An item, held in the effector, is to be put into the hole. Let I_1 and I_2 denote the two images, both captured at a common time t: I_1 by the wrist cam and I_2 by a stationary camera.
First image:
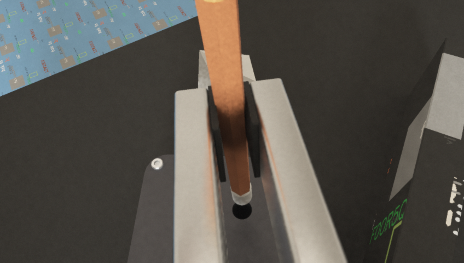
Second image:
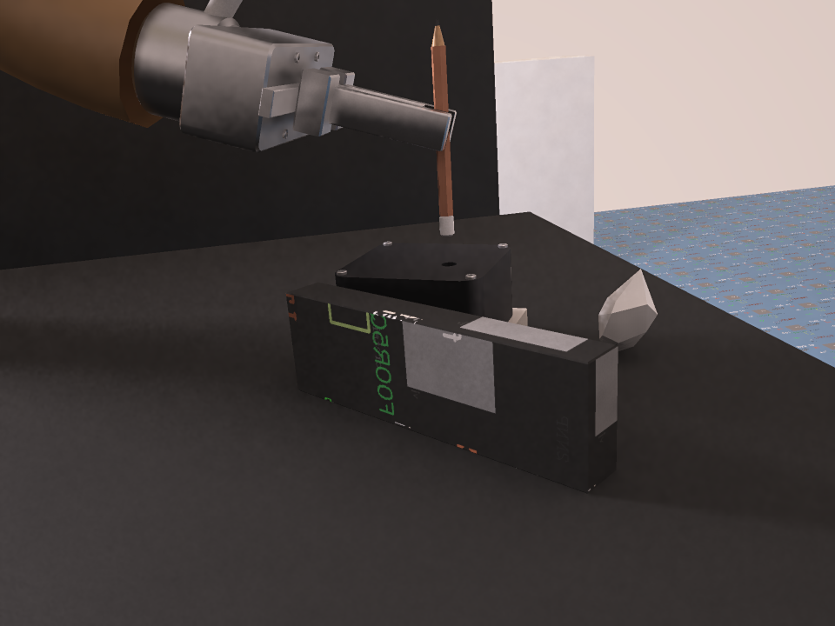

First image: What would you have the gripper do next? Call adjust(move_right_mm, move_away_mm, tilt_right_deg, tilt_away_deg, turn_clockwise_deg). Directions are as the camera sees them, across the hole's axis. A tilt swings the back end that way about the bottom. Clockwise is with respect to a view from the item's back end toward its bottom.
adjust(-0.3, 0.0, 2, 0, 0)
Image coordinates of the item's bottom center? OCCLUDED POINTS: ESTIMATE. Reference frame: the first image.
(242, 196)
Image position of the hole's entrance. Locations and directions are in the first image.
(242, 209)
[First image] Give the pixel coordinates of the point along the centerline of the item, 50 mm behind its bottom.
(234, 132)
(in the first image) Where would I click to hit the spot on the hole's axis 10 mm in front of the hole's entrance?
(241, 201)
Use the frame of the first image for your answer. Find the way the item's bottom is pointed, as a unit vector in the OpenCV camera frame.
[0.07, 0.50, 0.86]
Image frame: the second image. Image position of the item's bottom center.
(447, 235)
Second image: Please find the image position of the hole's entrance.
(449, 264)
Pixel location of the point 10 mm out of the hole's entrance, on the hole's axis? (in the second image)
(447, 246)
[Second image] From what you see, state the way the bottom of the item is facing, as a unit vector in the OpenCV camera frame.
[0.06, 0.96, 0.29]
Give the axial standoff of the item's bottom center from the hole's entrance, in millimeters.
16 mm
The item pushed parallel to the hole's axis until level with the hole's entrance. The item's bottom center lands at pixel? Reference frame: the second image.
(448, 264)
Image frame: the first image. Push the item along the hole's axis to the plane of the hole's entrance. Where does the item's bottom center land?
(242, 209)
